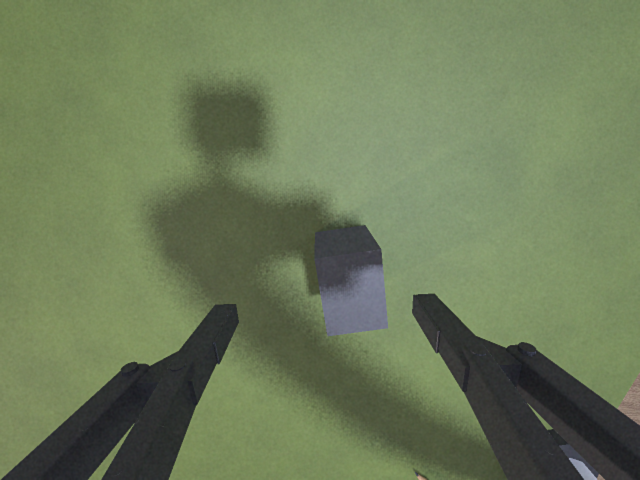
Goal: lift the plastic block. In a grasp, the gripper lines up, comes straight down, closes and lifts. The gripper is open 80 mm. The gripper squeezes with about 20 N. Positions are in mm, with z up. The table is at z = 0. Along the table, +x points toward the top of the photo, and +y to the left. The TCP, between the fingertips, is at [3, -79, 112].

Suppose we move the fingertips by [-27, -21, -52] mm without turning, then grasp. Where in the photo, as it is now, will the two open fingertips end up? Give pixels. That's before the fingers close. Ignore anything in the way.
[293, 304] and [413, 298]

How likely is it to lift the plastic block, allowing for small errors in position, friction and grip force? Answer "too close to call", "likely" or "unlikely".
too close to call

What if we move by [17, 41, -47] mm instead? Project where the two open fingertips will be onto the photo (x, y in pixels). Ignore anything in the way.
[187, 245] and [320, 238]

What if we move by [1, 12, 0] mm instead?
[210, 312] and [385, 303]

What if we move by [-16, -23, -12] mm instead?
[291, 325] and [445, 317]

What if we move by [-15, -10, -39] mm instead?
[273, 299] and [404, 292]
